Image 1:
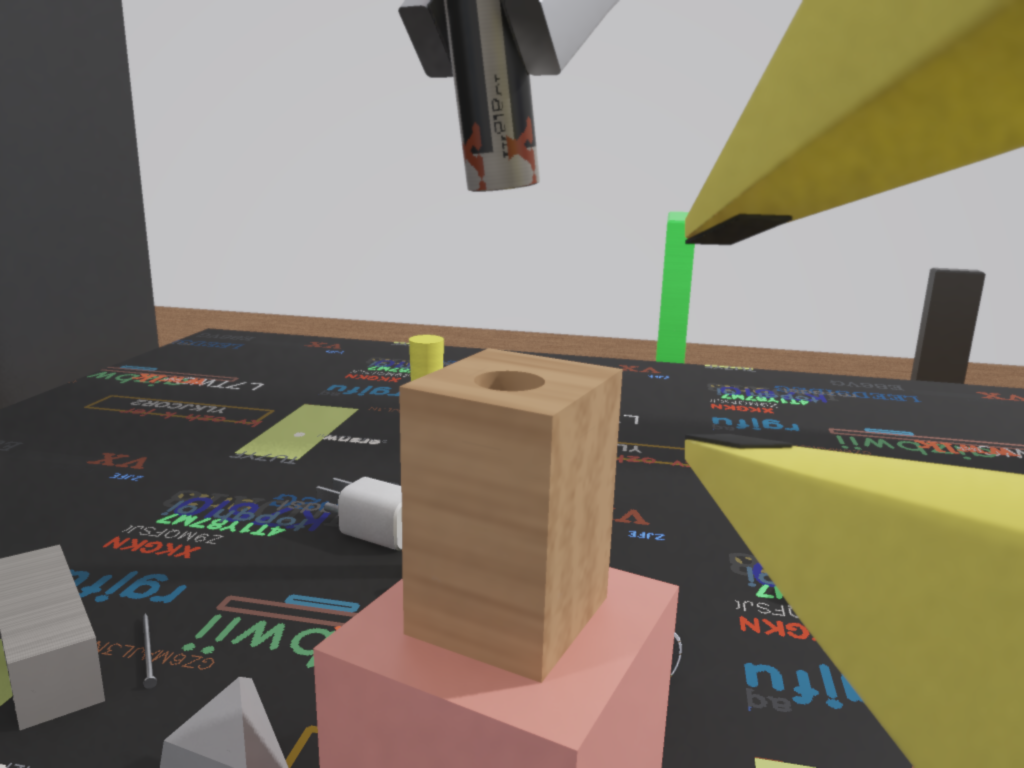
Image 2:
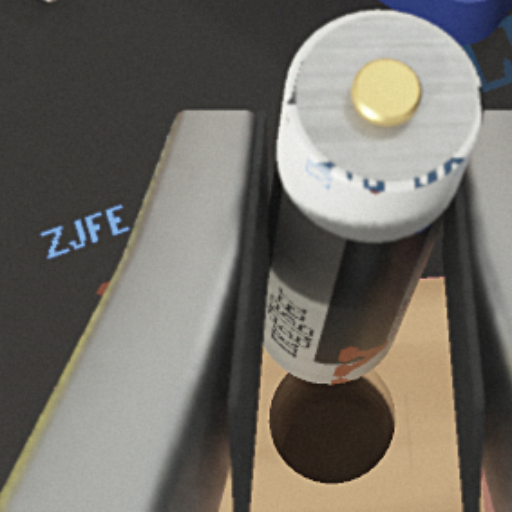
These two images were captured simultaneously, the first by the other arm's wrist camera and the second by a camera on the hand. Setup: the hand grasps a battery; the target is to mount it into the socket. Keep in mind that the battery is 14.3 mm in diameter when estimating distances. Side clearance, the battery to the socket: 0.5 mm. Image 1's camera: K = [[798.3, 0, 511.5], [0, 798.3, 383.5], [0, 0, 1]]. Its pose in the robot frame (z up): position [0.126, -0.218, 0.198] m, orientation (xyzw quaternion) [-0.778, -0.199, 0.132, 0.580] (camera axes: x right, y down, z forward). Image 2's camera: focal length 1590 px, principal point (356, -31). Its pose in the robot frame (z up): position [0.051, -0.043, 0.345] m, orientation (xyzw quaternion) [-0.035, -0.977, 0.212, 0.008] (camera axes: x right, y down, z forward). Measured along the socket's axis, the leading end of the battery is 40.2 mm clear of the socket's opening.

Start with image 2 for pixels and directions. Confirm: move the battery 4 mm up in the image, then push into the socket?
No. That move goes the wrong way. Tilt the battery's top 6 deg left and 5 deg down in the image, pivoting on its tip. Shift the battery 4 mm down in the image. Then slide it straight in.
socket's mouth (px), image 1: (509, 380)
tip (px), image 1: (503, 187)
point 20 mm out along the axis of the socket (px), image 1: (511, 287)
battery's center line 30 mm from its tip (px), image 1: (485, 19)
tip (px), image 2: (327, 312)
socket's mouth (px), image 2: (332, 417)
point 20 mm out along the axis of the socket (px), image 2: (329, 388)
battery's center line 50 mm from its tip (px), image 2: (385, 95)
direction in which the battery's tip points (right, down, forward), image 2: [-0.10, 0.50, 0.86]
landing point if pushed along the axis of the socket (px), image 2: (332, 385)
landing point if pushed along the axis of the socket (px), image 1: (499, 384)
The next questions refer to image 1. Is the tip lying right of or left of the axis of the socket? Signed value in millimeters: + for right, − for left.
-2
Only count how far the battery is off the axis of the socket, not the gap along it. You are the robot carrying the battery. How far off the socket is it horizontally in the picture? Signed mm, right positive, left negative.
-2 mm
